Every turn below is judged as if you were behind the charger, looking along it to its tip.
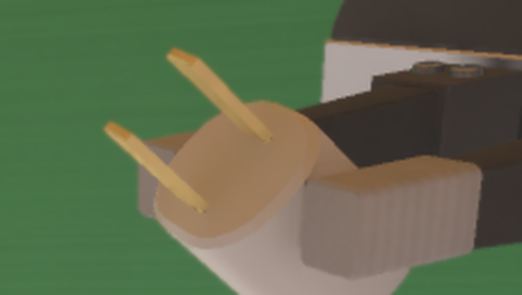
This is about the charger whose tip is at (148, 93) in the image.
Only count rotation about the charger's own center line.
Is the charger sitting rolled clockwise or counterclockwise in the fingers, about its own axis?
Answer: counterclockwise
